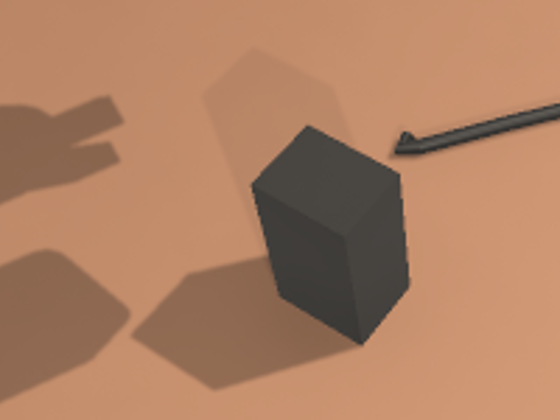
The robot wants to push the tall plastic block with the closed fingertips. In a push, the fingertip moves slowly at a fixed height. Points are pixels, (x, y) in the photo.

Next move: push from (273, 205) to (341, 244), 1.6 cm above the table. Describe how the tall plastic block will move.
It slides, and turns clockwise by about 25° (seen from above).

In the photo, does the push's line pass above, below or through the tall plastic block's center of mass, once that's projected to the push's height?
Above it

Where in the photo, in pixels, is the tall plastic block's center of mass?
(335, 238)

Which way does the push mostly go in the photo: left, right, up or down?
right
